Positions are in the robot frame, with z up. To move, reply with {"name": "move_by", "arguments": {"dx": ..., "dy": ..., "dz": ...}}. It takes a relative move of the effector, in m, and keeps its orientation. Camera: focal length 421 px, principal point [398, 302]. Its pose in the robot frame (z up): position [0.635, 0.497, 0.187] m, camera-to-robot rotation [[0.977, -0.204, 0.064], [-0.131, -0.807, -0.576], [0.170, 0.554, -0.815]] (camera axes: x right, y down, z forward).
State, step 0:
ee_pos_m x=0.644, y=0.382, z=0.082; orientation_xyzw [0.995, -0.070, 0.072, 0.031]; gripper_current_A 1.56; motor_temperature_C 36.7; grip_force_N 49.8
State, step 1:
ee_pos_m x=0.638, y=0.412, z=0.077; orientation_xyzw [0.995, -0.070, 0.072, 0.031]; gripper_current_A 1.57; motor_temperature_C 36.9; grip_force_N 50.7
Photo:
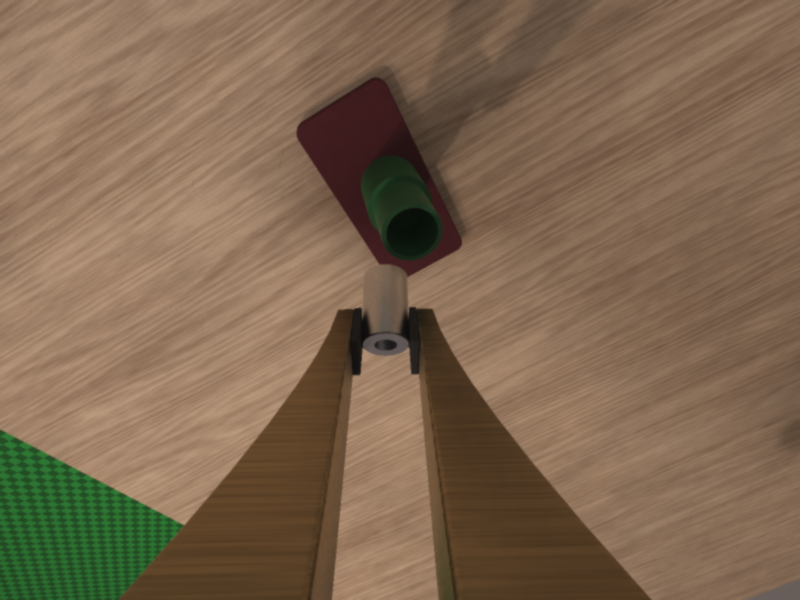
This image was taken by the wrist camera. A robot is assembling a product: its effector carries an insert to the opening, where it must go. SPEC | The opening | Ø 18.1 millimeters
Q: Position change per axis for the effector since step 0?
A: x=-0.006, y=0.030, z=-0.005
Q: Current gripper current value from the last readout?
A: 1.57 A
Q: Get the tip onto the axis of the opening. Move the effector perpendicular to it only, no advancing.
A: {"name": "move_by", "arguments": {"dx": 0.012, "dy": 0.012, "dz": 0.000}}
